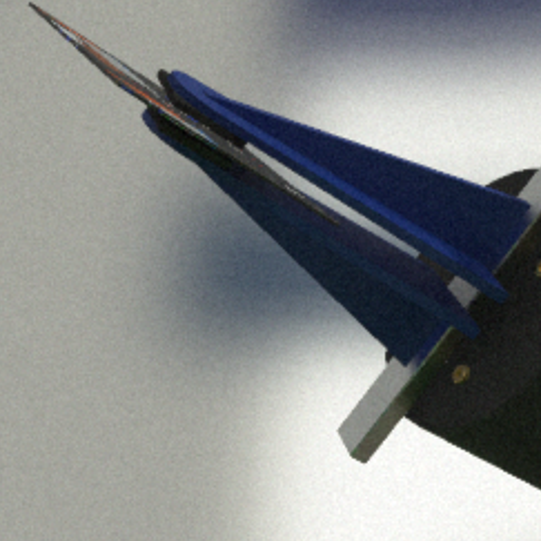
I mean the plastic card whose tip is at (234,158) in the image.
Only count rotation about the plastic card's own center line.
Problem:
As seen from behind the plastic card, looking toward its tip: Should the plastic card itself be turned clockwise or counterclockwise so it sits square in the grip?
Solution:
Clockwise
